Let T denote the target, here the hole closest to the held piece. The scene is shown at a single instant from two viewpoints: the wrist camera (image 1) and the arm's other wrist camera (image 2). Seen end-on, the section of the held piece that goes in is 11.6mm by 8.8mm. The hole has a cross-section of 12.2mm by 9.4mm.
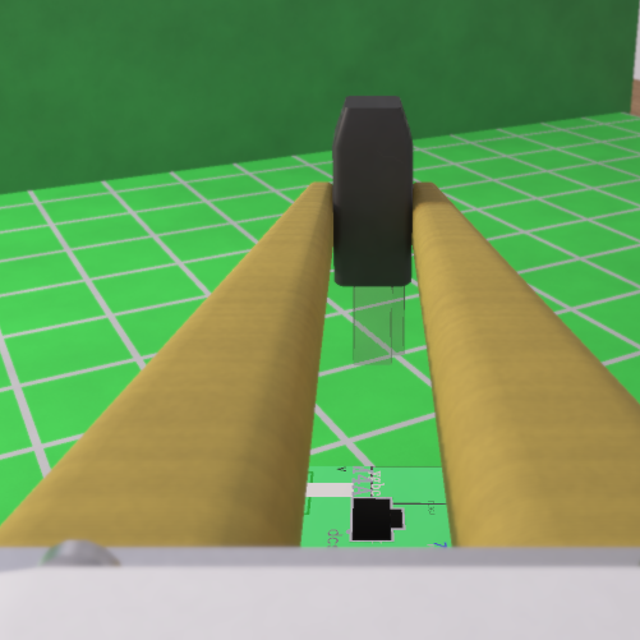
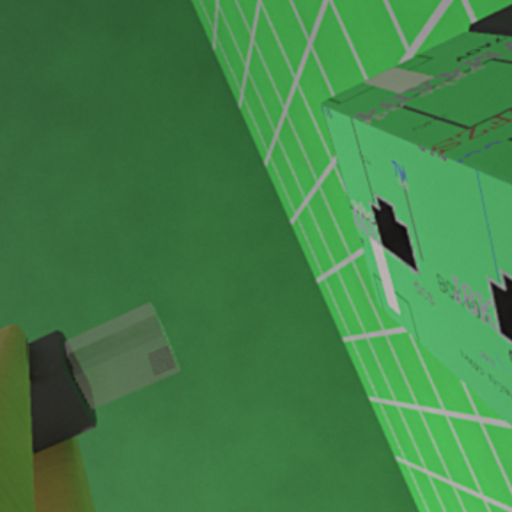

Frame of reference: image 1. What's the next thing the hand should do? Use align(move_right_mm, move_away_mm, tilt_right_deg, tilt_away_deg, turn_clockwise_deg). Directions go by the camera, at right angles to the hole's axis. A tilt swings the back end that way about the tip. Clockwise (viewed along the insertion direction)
align(0.0, 0.0, 0, 0, 0)
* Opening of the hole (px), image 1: [371, 518]
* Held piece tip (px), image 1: [372, 350]
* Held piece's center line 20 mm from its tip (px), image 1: [372, 244]
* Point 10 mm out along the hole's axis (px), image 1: [371, 472]
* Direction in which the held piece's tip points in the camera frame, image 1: [0.00, 0.96, 0.28]
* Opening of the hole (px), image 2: [394, 236]
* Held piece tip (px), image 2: [166, 337]
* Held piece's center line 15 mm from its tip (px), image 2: [79, 376]
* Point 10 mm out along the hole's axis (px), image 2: [326, 267]
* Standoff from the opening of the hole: 35 mm
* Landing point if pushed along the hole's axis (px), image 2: [394, 236]
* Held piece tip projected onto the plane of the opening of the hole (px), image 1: [371, 518]
